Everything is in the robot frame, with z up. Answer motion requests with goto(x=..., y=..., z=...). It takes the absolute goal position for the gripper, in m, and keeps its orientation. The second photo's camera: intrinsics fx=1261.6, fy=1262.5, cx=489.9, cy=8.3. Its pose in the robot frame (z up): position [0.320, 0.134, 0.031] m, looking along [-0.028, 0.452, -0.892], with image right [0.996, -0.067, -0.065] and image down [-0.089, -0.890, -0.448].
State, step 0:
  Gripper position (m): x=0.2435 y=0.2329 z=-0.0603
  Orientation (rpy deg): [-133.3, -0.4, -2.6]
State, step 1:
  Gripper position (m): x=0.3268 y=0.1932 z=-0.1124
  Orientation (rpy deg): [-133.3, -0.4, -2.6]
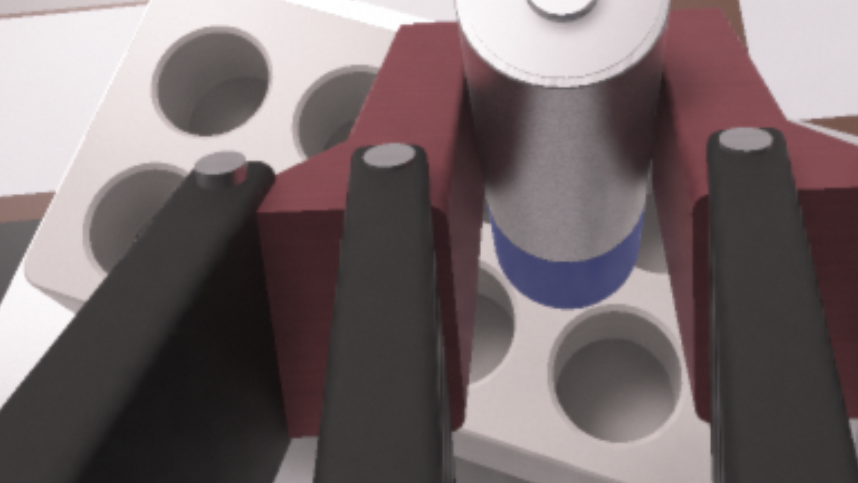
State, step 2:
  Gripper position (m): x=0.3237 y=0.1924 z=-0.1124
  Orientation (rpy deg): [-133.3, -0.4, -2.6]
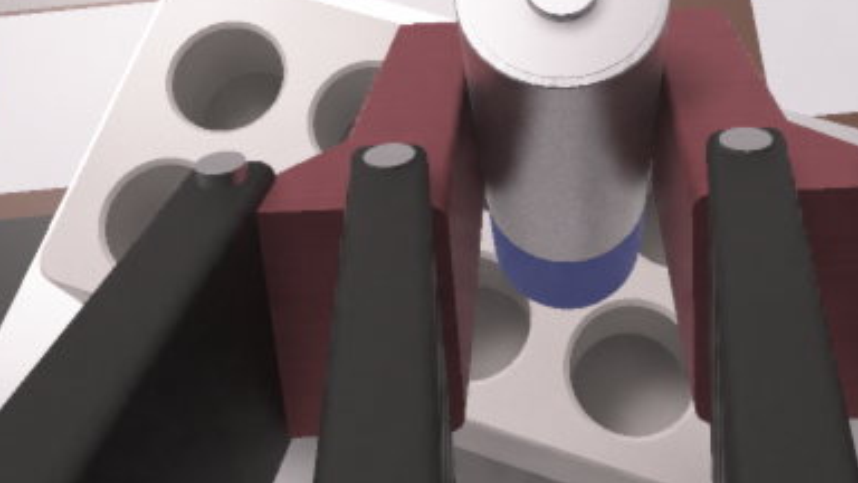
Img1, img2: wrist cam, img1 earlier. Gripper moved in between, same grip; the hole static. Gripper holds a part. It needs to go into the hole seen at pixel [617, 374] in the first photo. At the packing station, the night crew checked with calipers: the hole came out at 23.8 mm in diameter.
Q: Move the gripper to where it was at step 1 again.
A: goto(x=0.3268, y=0.1932, z=-0.1124)
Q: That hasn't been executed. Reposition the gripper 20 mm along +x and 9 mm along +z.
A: goto(x=0.3437, y=0.1924, z=-0.1034)
